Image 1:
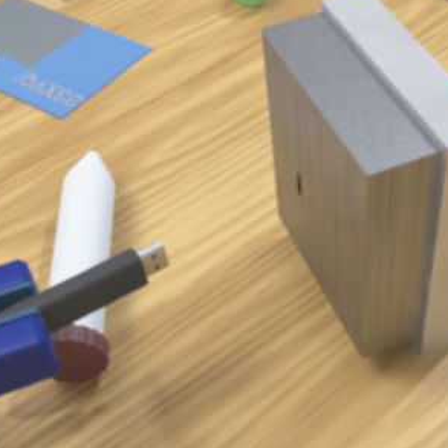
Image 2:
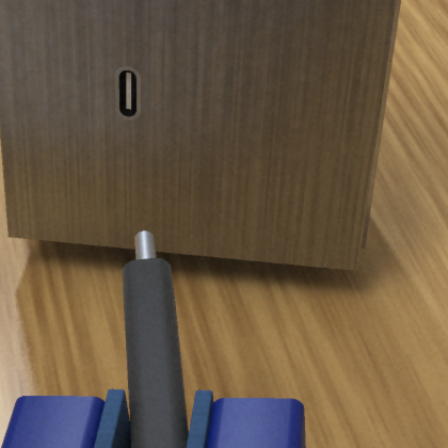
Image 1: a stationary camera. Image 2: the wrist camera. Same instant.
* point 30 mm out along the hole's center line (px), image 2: (94, 202)
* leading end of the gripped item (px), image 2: (146, 254)
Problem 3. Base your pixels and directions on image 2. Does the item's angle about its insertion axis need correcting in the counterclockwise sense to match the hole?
No.
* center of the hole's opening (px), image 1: (299, 184)
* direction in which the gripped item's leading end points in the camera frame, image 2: [-0.18, -0.64, 0.74]
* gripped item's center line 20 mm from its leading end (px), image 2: (154, 355)
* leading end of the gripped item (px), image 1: (164, 253)
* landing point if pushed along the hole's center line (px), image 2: (184, 96)
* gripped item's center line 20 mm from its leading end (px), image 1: (94, 289)
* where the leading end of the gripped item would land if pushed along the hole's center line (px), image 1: (312, 203)
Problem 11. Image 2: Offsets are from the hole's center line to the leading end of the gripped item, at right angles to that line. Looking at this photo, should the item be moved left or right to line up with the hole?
It should be moved left.
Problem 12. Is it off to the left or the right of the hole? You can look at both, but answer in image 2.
right
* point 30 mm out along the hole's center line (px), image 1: (196, 218)
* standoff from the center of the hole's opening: 41.5 mm
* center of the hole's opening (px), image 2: (127, 93)
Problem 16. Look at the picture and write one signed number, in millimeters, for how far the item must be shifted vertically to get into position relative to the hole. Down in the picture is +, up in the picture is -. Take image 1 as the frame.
-6.0 mm
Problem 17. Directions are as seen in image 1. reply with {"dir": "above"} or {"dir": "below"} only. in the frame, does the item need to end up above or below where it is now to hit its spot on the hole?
{"dir": "above"}
